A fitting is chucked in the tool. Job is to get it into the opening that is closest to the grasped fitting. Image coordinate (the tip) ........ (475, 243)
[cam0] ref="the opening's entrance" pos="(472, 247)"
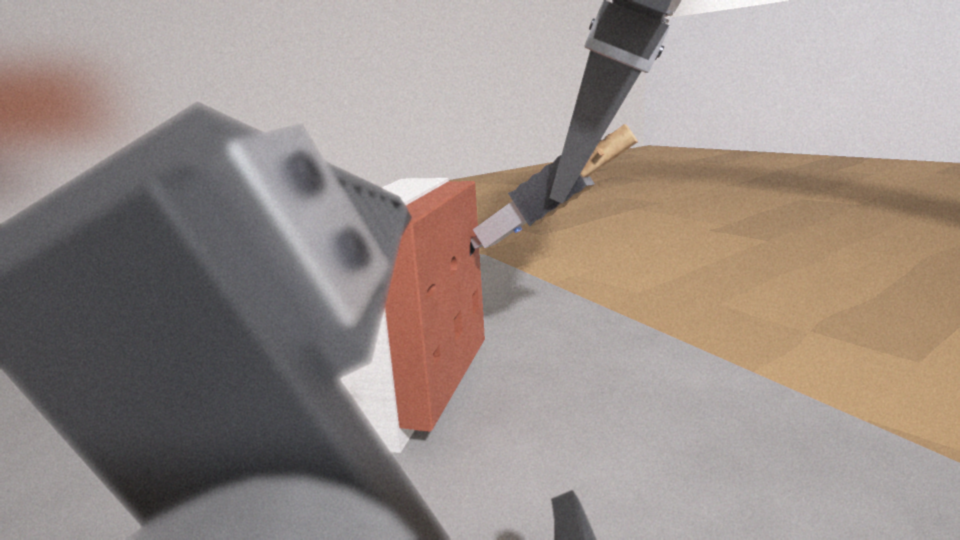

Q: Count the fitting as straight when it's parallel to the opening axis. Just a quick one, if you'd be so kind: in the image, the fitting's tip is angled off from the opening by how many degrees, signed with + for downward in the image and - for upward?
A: +33°
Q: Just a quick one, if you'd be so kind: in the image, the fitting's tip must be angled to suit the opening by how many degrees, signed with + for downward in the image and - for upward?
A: -33°
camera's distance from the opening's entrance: 28.6 cm
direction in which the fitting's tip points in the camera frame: [-0.76, 0.51, 0.41]
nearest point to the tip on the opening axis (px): (475, 247)
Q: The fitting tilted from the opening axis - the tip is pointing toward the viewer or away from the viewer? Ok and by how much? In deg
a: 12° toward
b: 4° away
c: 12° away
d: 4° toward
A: c
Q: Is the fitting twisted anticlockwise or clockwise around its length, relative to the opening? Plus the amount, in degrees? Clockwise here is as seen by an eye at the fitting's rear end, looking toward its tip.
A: Can't tell exactly from this view: probably between 18° clockwise and 10° anticlockwise. A closer look or another angle would help.
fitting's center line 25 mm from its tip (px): (514, 216)
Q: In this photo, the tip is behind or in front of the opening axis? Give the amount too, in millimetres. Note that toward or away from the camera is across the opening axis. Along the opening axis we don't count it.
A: 0.5 mm in front
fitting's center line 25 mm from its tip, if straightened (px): (524, 244)
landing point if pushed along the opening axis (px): (471, 243)
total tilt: 35°
